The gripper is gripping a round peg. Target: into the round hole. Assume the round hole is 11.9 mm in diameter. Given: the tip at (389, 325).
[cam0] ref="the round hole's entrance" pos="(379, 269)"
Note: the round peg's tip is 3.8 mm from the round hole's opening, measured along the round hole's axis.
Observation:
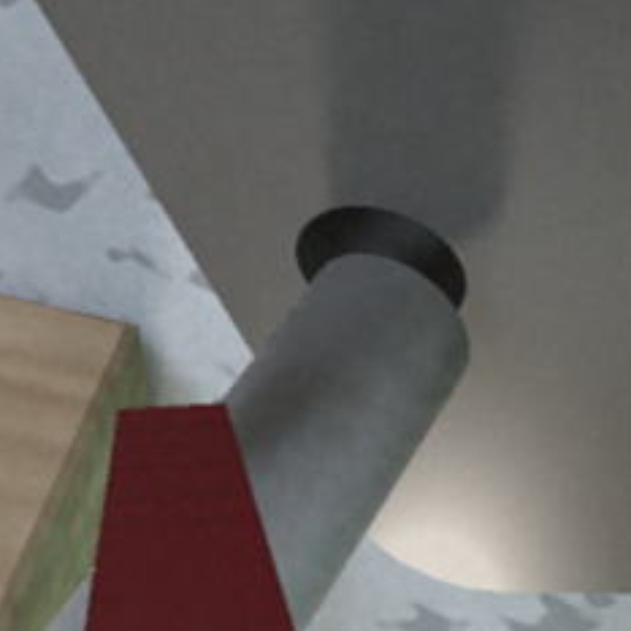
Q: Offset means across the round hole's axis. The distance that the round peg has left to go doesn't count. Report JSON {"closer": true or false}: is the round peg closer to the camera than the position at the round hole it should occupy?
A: {"closer": false}

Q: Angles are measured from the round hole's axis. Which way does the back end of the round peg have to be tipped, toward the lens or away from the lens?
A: Away from the lens

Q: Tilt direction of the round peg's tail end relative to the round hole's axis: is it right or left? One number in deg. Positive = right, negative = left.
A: -13

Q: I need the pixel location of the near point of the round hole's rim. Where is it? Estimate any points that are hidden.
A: (396, 212)

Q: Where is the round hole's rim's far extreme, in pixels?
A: (363, 322)

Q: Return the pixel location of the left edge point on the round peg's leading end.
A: (313, 284)

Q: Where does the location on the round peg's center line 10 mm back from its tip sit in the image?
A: (322, 422)

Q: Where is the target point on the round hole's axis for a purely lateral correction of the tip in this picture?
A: (366, 310)

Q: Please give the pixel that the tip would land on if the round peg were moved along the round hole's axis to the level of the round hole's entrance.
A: (401, 283)
